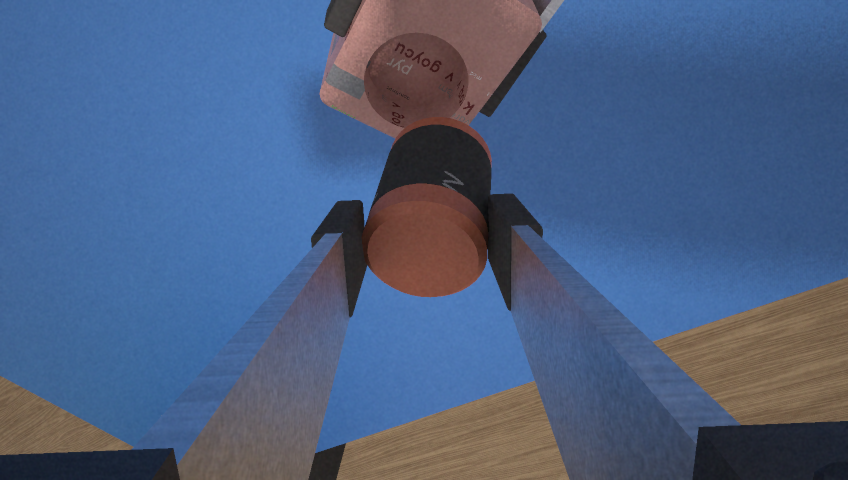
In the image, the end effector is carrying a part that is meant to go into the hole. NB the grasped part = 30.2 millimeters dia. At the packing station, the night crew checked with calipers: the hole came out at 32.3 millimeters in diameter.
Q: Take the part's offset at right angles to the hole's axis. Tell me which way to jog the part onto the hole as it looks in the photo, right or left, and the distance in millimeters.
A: Left, 6.1 millimeters
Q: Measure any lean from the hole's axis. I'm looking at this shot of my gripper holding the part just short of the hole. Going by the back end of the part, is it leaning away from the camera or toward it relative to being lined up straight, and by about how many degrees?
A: Toward the camera, 5°
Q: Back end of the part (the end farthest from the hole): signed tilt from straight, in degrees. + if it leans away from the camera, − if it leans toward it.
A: -5°
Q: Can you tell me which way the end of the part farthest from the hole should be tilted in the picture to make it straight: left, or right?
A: Right
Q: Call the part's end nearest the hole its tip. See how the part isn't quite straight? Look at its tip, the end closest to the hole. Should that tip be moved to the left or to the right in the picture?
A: Left
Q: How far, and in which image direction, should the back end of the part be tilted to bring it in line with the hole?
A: 8° to the right
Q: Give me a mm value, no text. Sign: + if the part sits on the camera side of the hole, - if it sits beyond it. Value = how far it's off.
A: -13.6
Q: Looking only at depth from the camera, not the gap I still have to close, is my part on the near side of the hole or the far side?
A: It's on the far side.
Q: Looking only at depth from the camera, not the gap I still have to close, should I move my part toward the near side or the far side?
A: Toward the near side.
